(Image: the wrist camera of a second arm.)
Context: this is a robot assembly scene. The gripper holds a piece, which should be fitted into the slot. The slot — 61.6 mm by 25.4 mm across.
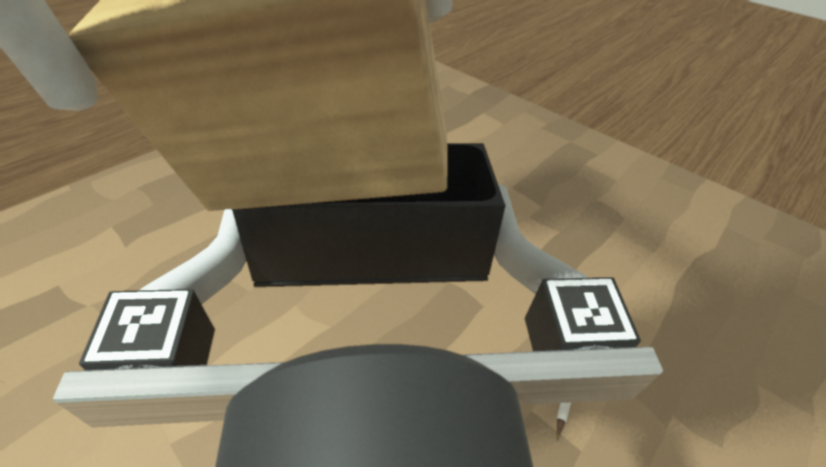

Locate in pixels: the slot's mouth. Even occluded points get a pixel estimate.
(371, 171)
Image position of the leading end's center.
(327, 173)
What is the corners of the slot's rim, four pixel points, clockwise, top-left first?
(256, 144), (480, 144), (500, 201), (237, 204)
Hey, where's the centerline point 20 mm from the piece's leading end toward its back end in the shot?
(293, 99)
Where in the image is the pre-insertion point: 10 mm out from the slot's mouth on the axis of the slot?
(370, 137)
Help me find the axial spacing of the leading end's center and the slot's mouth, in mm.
7.3
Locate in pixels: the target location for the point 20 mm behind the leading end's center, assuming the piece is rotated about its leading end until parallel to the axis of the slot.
(319, 89)
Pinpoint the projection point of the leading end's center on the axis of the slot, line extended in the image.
(371, 146)
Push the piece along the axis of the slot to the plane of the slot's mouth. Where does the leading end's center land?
(330, 198)
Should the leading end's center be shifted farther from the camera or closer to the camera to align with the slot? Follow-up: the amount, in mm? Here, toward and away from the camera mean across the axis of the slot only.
10.4 mm farther
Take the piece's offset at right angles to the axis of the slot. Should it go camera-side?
No.
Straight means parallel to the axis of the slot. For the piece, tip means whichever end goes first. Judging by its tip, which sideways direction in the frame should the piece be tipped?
Left
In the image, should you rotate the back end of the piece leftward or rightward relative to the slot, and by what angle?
Rightward, 14.1°
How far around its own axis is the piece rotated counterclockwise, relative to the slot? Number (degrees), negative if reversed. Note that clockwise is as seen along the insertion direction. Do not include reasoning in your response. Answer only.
-7.9
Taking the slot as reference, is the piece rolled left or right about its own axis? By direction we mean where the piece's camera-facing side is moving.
left
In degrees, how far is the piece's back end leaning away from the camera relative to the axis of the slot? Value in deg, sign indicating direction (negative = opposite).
-8.0
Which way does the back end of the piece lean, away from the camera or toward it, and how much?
Toward the camera, 8.0 degrees.
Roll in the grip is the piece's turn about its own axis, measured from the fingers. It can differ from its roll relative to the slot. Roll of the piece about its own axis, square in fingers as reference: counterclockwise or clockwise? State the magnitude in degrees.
27.2° clockwise
